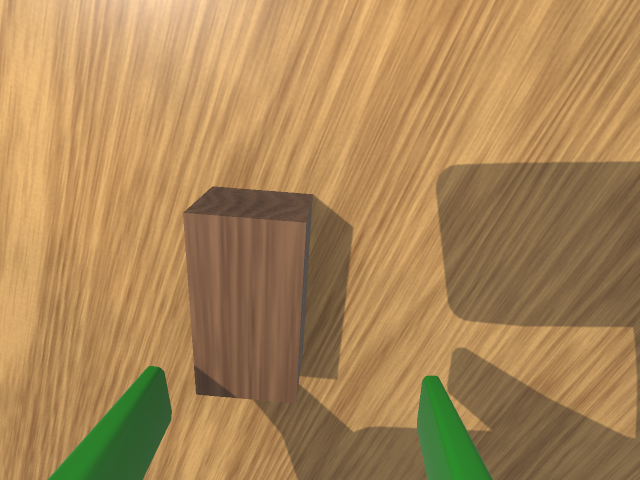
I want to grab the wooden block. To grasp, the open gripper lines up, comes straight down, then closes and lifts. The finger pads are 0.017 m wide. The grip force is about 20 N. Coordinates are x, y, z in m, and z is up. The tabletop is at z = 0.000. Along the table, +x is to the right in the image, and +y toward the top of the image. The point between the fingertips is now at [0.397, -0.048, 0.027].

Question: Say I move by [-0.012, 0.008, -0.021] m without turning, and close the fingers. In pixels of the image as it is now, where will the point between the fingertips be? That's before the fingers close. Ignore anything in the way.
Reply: [257, 314]

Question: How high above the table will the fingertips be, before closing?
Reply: 0.006 m

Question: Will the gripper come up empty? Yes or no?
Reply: No
